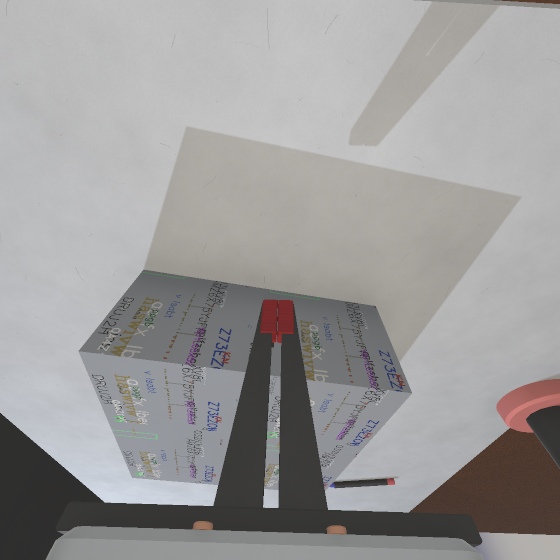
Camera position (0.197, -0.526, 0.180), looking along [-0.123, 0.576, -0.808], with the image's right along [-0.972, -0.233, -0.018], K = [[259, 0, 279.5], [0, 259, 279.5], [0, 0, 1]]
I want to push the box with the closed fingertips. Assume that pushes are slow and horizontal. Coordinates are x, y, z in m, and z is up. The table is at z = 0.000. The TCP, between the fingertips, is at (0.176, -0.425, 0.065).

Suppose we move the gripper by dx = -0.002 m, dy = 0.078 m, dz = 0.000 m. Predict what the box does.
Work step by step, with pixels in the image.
The push goes from (278, 304) to (256, 379).
In the image, it goes mostly down.
The center of mass is at (245, 397). Projected to the push's height, it's at (242, 420).
The push's line passes through the center of mass.
Pushing down, through the center of mass, slides it with almost no turn.
Answer: It slides along with almost no turn.

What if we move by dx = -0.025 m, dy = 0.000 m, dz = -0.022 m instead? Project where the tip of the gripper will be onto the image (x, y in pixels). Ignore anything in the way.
(315, 289)

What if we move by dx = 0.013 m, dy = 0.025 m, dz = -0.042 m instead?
(255, 289)

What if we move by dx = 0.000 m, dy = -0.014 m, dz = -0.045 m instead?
(283, 247)

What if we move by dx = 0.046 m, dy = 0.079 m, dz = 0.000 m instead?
(193, 370)

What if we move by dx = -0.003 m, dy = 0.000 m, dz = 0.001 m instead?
(282, 306)

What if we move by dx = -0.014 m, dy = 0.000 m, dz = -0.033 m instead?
(298, 277)

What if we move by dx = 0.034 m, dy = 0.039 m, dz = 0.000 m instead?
(214, 337)
